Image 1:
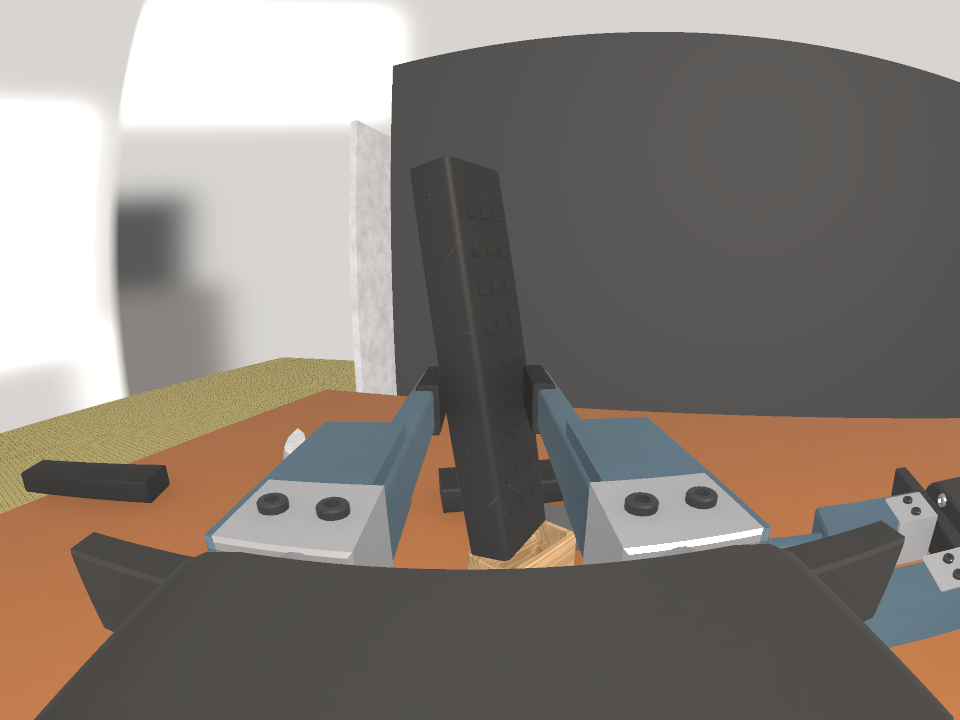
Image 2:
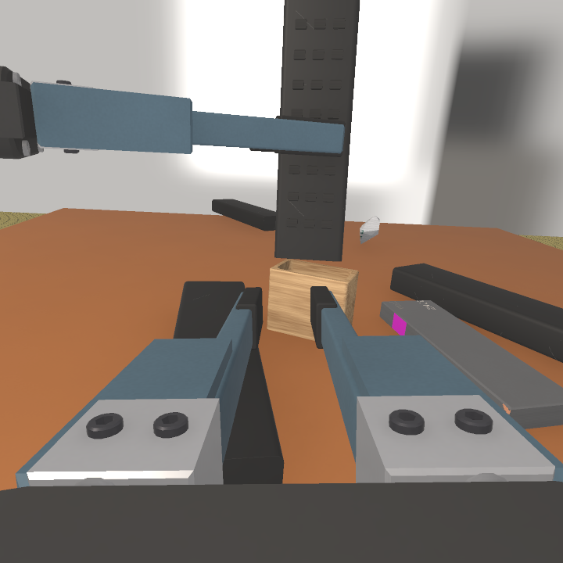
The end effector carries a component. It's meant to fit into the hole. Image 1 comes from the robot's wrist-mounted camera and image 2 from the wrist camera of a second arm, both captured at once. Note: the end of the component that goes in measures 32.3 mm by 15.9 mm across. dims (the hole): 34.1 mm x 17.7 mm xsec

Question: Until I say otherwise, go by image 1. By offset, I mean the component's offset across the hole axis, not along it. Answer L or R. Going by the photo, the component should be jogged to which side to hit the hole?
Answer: R

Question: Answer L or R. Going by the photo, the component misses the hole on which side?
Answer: L

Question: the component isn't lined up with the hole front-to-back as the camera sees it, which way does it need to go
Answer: back, away from the camera

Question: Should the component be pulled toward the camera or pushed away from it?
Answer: pushed

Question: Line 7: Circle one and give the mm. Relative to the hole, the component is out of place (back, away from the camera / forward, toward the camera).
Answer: Forward, toward the camera, 1.5 mm

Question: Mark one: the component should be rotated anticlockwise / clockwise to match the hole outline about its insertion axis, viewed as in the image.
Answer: clockwise

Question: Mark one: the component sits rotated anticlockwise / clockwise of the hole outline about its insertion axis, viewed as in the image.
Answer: anticlockwise

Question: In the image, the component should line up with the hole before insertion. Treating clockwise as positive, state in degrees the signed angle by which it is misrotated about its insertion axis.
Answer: -14.8°

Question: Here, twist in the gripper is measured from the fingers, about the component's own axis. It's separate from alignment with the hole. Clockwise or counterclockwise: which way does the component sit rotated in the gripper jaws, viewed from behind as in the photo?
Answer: Clockwise

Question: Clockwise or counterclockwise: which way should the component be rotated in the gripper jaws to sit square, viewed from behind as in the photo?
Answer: Counterclockwise

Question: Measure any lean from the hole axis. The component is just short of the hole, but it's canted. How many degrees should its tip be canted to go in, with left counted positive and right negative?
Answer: +7.5°

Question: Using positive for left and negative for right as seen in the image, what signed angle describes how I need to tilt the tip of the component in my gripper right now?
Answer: 7.5°

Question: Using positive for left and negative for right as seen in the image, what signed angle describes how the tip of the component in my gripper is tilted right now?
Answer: -7.5°
